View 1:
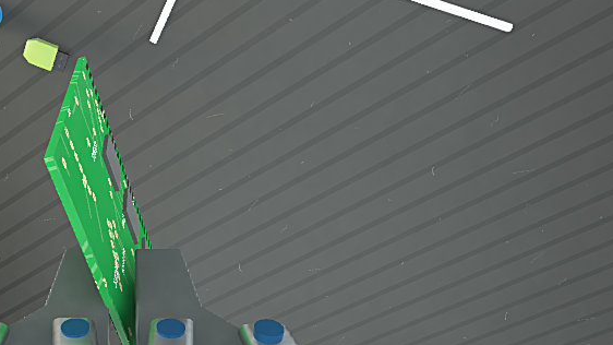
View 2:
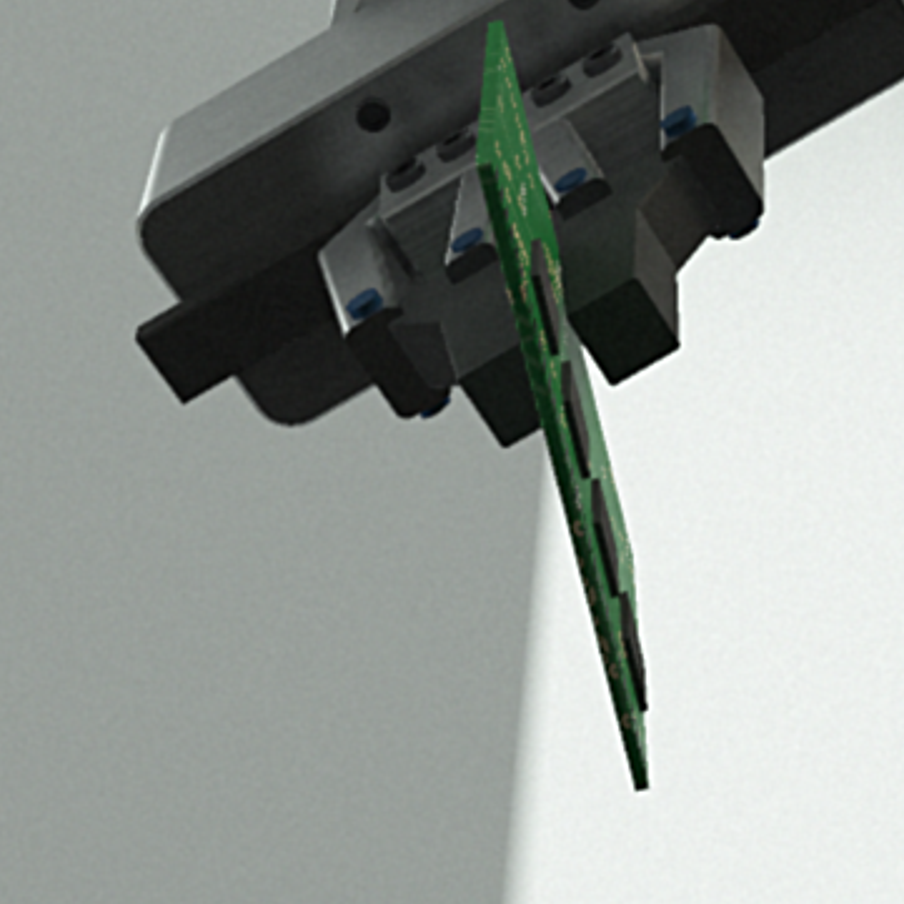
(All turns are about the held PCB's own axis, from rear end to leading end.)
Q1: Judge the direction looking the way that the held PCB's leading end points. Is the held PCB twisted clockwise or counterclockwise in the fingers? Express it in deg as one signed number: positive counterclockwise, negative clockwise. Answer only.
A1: +18

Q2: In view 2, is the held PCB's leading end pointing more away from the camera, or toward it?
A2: Toward

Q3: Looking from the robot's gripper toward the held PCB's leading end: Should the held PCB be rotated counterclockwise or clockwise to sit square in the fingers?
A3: Clockwise

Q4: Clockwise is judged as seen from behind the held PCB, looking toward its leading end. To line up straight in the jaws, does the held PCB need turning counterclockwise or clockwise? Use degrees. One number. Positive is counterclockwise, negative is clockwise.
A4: -18

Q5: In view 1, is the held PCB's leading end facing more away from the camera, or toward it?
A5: Away

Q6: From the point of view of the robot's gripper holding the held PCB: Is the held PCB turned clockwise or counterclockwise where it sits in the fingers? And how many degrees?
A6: Counterclockwise, 18°
